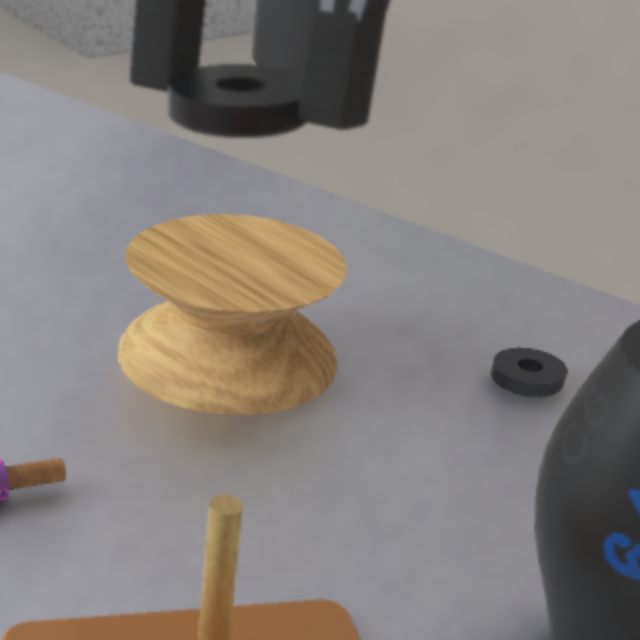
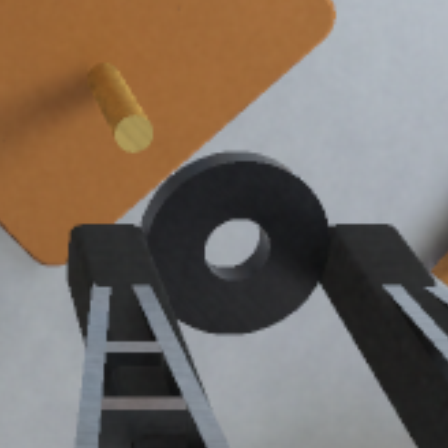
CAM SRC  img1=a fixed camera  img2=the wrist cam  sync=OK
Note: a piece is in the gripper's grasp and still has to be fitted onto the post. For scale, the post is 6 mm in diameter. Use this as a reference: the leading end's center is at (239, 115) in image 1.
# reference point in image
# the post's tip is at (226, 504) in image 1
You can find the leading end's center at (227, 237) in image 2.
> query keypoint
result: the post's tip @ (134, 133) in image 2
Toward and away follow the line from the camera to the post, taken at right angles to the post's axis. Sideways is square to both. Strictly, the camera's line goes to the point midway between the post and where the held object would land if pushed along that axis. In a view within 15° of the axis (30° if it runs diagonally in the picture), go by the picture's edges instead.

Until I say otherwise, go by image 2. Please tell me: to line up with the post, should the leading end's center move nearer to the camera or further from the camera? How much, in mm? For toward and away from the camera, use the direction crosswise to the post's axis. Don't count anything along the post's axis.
4.3 mm further
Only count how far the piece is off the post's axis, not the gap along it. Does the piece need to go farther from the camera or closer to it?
Farther from the camera, by 4.3 mm.
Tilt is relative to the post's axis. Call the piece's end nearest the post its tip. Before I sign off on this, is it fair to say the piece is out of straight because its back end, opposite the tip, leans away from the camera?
Yes
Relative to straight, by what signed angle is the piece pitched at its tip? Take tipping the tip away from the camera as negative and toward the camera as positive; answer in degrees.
+2°
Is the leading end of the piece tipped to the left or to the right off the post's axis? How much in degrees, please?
2° left
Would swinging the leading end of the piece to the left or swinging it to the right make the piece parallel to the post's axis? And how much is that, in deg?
2° right
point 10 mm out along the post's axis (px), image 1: (230, 456)
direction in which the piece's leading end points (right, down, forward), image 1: [-0.01, 0.80, 0.60]
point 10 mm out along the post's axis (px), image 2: (143, 150)
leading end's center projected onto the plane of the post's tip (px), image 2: (140, 99)
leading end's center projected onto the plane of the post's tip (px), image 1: (205, 517)
